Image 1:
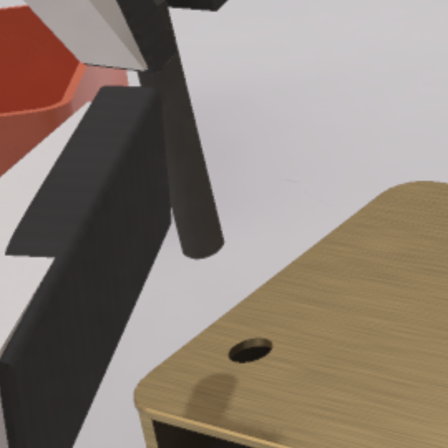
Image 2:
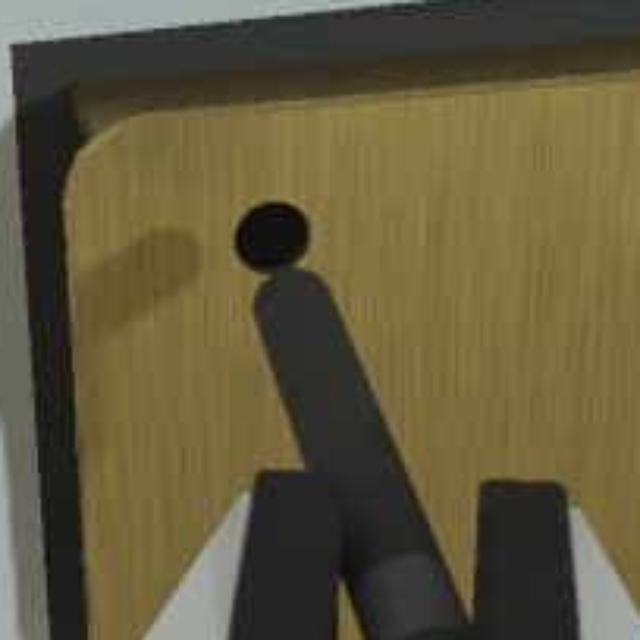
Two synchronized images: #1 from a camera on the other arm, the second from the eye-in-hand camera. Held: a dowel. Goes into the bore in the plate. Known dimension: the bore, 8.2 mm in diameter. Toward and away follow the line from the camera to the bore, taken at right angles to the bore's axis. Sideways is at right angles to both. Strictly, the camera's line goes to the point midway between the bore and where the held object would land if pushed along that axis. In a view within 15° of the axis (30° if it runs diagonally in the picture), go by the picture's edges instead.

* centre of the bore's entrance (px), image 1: (250, 350)
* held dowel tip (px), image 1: (204, 249)
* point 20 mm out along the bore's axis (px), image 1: (230, 251)
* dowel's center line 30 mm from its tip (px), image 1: (166, 97)
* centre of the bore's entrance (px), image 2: (272, 238)
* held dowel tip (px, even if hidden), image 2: (291, 301)
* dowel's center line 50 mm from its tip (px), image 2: (411, 618)
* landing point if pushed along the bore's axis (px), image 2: (242, 214)
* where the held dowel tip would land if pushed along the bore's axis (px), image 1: (226, 356)
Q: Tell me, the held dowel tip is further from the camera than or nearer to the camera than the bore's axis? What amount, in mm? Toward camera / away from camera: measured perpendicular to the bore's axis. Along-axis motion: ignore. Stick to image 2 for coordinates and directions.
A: nearer, 4 mm
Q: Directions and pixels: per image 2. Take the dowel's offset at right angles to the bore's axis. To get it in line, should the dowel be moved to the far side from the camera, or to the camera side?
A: To the far side from the camera, 4 mm.
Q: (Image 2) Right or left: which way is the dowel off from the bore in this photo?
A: It's off to the left.
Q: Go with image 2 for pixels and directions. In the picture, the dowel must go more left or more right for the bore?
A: More right
